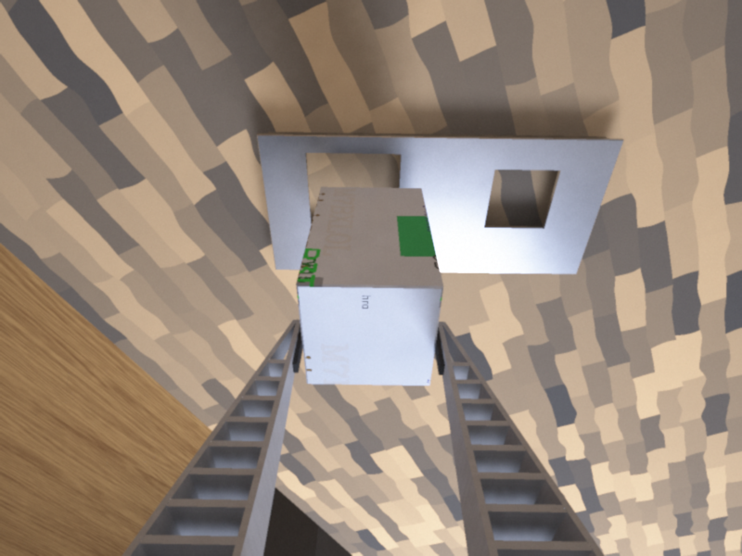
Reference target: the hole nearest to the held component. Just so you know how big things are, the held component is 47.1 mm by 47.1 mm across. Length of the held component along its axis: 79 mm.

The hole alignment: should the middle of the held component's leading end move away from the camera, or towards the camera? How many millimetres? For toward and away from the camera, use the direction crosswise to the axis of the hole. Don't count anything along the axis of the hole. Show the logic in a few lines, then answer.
Tip at (370, 231), hole at (353, 197)
Gap along the axis ≈ 25.6 mm
Pushed straight in, it lands at (370, 208)
Its miss has a component of 9.9 px away from the camera
Scale that way ≈ 1.68 px/mm
Offset = 9.9 / 1.68 = 5.9 mm
Final answer: towards, 5.9 mm
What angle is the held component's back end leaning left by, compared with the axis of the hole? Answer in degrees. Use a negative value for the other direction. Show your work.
Tip at (370, 231)
50 mm back along its center line: (369, 290)
If it were straight, that would be at (369, 290)
The difference has a component of 0.0 px left
At about 2.47 px/mm, that's 0.0 / 2.47 = 0.0 mm
Its back end leans asin(0.0 / 50) = 0° that way
Final answer: 0
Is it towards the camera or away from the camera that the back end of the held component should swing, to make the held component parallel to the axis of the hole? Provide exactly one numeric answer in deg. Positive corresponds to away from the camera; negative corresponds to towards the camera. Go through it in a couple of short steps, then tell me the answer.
If it were straight, the held component would be seen about 29° from end-on
It's seen about 29° from end-on
Its back end leans 29 - 29 = 0°
Final answer: 0
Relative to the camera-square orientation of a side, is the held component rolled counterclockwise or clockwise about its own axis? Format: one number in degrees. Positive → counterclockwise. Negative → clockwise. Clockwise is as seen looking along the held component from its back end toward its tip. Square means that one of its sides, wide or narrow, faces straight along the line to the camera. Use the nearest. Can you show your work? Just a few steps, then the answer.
Across its tip, its midline runs from (324, 230) to (416, 231)
Square to the camera, that would run from (324, 230) to (416, 231)
So it's rolled about 0°
Final answer: 0
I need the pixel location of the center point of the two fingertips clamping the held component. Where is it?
(369, 325)
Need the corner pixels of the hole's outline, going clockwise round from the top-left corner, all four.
(305, 152), (401, 154), (396, 237), (311, 236)
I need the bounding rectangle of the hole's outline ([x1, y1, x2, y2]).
[305, 152, 401, 237]
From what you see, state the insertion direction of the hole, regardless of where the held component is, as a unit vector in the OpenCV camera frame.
[0.01, -0.58, 0.82]
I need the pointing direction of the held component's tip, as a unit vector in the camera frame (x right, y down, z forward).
[0.01, -0.58, 0.82]
